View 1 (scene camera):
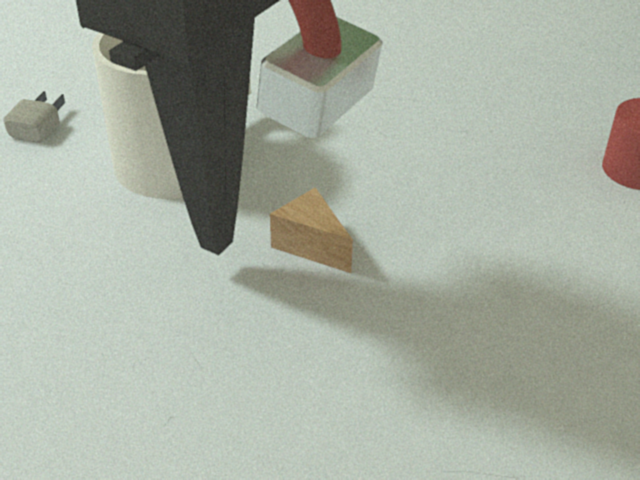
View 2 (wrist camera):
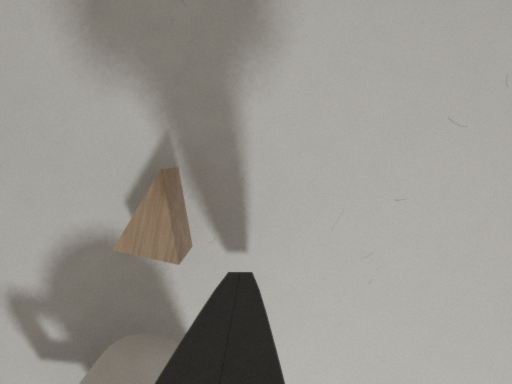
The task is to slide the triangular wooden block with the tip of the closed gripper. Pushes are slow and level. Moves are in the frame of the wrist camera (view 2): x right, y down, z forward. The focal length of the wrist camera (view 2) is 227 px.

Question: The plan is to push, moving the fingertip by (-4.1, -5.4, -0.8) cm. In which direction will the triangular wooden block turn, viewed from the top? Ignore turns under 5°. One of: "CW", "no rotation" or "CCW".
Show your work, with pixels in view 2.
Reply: The push goes from (240, 280) to (155, 174).
In view 2, it goes mostly up.
The center of mass is at (160, 222).
The push's line passes right of the center of mass.
Pushing up, right of the center of mass, turns it counterclockwise.
Answer: CCW

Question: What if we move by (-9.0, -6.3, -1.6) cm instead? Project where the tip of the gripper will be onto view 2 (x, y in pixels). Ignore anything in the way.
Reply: (37, 153)
